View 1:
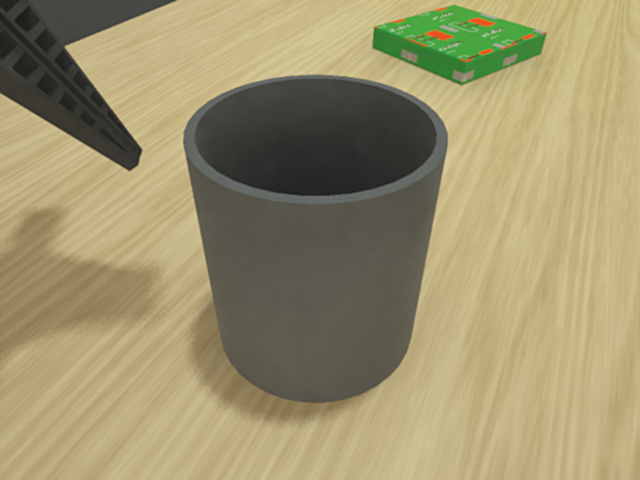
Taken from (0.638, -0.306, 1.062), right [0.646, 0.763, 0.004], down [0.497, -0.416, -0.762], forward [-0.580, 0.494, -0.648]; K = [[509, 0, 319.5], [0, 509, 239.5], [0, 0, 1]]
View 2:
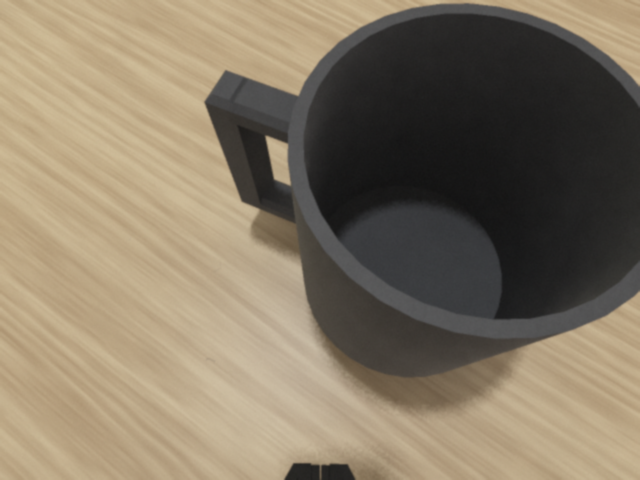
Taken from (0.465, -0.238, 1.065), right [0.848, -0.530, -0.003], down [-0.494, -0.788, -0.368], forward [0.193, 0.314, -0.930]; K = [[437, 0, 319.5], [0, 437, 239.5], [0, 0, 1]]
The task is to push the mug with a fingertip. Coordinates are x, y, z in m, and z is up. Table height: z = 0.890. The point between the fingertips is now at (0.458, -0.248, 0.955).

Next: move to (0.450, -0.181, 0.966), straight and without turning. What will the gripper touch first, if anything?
Nothing

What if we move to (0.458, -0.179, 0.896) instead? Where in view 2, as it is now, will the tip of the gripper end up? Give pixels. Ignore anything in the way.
(228, 287)

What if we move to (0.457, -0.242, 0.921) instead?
(306, 438)
